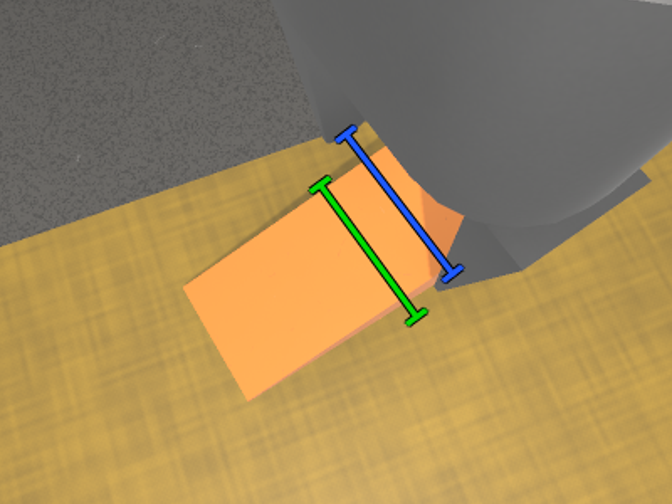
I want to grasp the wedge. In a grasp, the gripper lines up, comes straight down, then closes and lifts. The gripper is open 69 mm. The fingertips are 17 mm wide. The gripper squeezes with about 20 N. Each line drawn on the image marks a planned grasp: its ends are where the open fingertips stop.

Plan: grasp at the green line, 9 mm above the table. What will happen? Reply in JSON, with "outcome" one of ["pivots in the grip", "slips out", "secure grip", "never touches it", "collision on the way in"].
{"outcome": "secure grip"}
